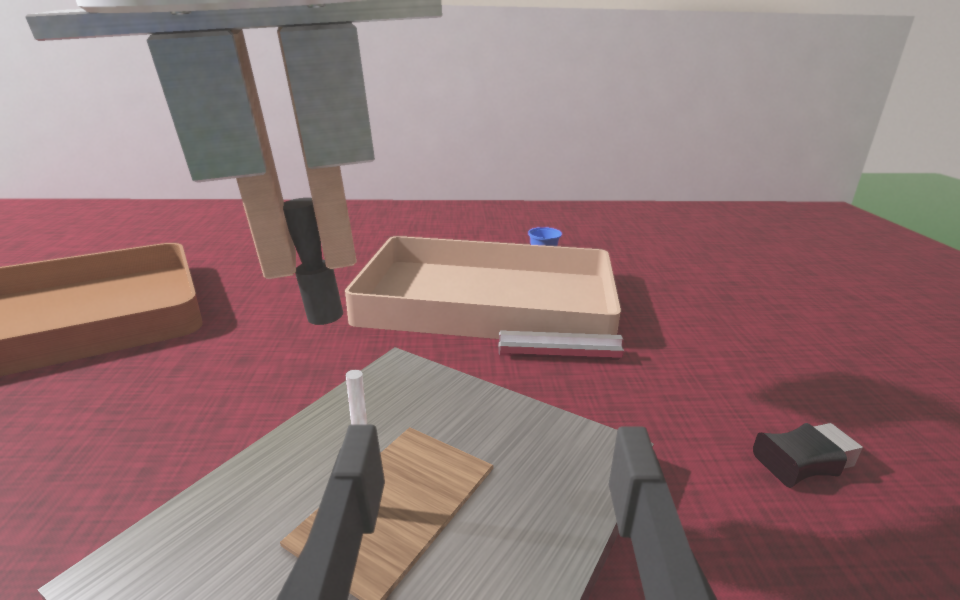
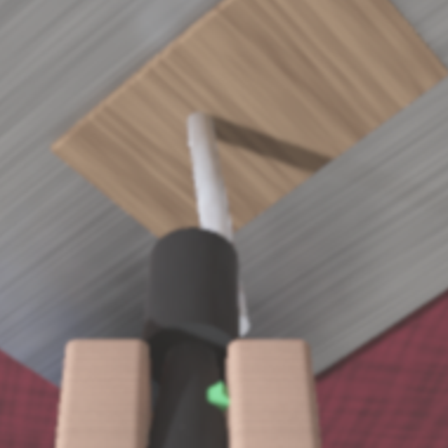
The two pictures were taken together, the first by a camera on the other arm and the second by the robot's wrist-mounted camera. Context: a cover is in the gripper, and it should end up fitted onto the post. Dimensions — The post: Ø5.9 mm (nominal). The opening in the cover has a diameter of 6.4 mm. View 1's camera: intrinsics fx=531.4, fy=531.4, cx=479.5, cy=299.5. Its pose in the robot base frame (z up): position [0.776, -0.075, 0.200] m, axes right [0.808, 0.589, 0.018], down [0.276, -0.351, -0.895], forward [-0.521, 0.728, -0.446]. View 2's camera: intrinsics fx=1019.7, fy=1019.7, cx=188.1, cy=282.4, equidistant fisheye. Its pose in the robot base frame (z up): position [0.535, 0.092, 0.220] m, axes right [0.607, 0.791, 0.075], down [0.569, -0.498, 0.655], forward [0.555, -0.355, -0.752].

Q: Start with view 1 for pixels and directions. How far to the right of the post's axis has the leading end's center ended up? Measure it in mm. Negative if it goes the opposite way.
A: -7.8

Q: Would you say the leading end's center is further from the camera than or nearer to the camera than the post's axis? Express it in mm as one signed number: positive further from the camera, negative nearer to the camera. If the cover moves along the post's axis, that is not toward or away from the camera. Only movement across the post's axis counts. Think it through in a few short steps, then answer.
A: View 1: leading end at (325, 316), post at (354, 374)
View 2: leading end at (193, 260), post at (232, 327)
Let g be the gap along the axis, d the offset away from view 1's camera, and s the offset to the right in view 1
s ≈ -7.8 mm
In view 1 it looks 23.9 mm out along the axis: 0.83 g + 0.55 d + 0.01 s = 23.9
In view 2 it looks -10.9 mm out along the axis: 0.69 g - 0.71 d + 0.1 s = -10.9
Solving: g = 11.8 mm, d = 25.7 mm
So: 25.7

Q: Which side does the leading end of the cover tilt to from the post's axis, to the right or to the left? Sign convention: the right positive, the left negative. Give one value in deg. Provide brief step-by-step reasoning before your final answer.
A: Leading end at (325, 316)
30 mm back along its center line: (308, 245)
If it were straight, that would be at (316, 244)
The difference has a component of 8.4 px to the left
At about 2.85 px/mm, that's 8.4 / 2.85 = 2.9 mm
Its tail end leans asin(2.9 / 30) = 6° that way, so its leading end points to the right
So: 6

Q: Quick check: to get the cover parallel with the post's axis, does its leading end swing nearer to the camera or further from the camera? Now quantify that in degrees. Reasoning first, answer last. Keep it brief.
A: If it were straight, the cover would be seen about 63° from end-on
It's seen about 63° from end-on
Its tail end leans 63 - 63 = 0°
So: 0°
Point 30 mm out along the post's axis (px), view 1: (346, 300)
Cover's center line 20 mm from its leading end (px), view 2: (191, 352)
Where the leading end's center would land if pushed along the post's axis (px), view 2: (188, 215)
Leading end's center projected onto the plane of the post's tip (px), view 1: (328, 341)
